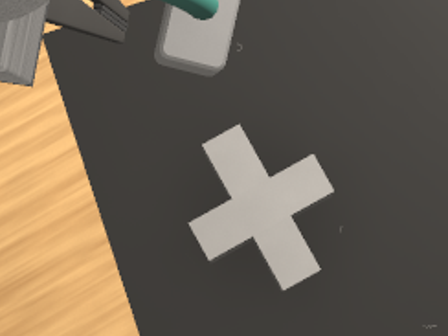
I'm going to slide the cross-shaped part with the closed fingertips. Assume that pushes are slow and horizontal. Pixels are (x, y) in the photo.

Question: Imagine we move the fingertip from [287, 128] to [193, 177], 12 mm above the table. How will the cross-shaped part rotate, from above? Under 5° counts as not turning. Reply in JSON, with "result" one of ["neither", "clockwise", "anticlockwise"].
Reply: {"result": "anticlockwise"}
